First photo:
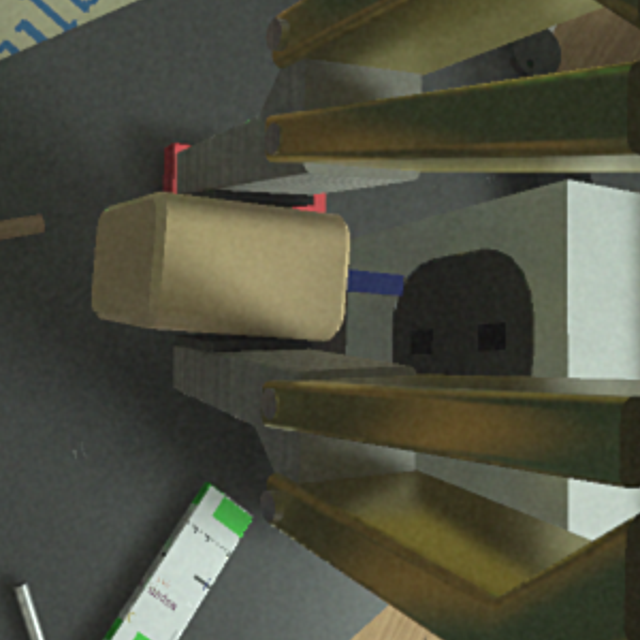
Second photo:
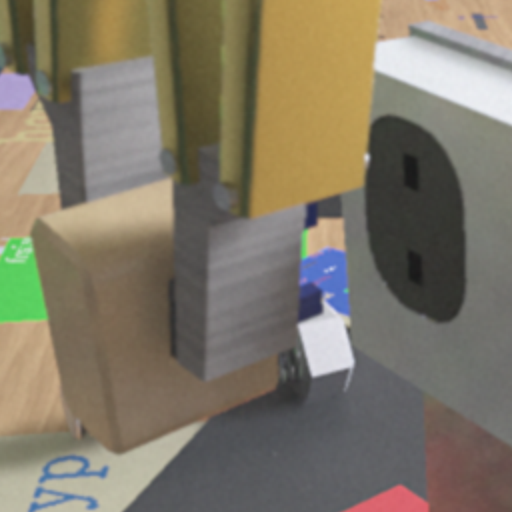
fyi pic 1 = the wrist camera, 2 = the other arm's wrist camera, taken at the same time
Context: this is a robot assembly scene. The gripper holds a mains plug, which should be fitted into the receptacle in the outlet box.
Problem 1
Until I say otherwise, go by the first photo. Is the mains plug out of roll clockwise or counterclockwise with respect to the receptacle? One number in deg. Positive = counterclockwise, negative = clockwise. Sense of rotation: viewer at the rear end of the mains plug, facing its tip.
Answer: -7

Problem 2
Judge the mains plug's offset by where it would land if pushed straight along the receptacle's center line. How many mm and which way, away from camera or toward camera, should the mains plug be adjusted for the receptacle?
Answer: 7.6 mm toward the camera.

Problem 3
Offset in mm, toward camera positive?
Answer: -7.6 mm

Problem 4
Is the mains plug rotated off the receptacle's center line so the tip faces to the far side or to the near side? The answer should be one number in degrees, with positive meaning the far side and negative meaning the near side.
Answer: -3

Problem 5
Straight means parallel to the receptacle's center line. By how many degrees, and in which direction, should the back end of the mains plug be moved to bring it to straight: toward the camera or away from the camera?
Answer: 3°, toward the camera

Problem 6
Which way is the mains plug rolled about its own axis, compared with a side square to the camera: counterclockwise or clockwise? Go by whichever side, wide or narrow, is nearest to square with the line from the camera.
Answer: Counterclockwise
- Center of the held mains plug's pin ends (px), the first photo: x=367, y=284
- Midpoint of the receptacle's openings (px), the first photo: x=454, y=339
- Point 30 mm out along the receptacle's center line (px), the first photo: x=329, y=328
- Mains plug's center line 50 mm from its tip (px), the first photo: x=133, y=261
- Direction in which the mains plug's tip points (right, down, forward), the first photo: [0.93, 0.08, 0.35]
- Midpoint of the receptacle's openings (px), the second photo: x=413, y=221
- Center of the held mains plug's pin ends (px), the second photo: x=316, y=253
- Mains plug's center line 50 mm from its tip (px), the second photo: x=85, y=338
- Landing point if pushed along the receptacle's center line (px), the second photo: x=385, y=232
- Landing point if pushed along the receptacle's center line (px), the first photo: x=436, y=292

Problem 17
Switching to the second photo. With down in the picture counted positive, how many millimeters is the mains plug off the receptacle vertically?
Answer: 0.7 mm

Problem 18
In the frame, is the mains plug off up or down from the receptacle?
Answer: down

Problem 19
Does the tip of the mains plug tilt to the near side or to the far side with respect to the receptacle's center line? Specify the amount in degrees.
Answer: Near side, 1 degree
